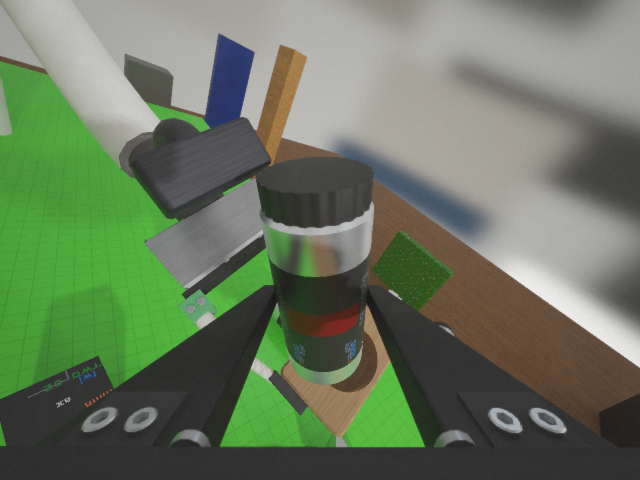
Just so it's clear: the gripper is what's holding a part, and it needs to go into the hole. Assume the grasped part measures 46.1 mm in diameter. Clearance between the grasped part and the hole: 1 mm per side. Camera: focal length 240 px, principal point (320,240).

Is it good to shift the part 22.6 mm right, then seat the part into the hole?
Not yet. Swing the part's back end 9.9° right and 25.1° down in the image, pivoting on its leading end. Then make that move, and guide it straight in.

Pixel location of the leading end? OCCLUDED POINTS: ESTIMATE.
(324,348)

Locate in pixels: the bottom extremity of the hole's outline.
(349,392)

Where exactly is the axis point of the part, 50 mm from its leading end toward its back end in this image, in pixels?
(321,291)

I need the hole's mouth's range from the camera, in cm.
20.4 cm

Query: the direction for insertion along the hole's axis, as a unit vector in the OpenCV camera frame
[-0.14, 0.52, 0.84]

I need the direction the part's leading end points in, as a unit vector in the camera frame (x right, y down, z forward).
[0.05, 0.84, 0.54]

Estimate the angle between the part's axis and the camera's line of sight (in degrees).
32.7°

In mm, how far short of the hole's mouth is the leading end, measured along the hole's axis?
Unclear from this far: roughly 16 to 38 mm. A closer look would settle it.

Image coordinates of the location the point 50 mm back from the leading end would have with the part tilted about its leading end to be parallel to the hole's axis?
(342,332)

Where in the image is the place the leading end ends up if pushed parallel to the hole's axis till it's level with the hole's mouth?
(317,354)
